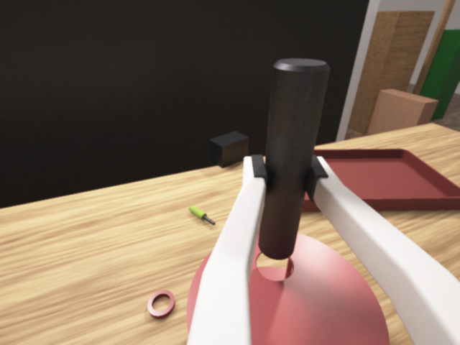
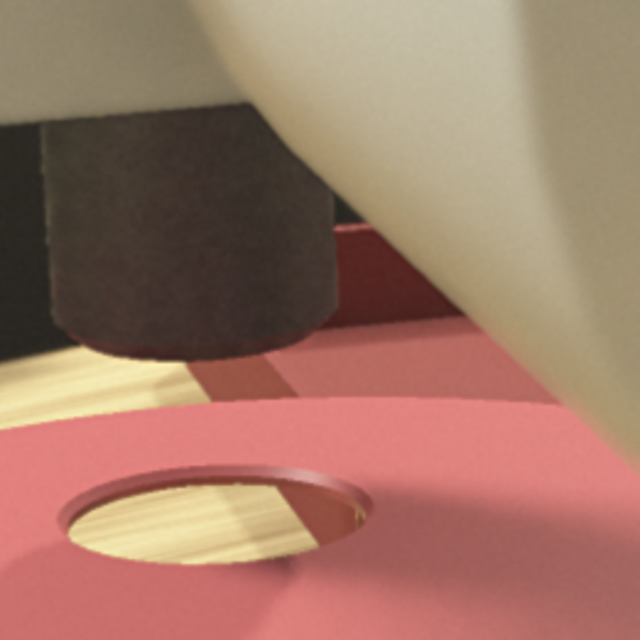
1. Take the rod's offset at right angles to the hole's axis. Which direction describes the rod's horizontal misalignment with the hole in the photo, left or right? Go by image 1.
Left
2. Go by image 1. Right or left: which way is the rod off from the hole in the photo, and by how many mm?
Left, 0.7 mm
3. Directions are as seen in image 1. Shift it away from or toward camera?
Toward
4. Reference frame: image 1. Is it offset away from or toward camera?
Away
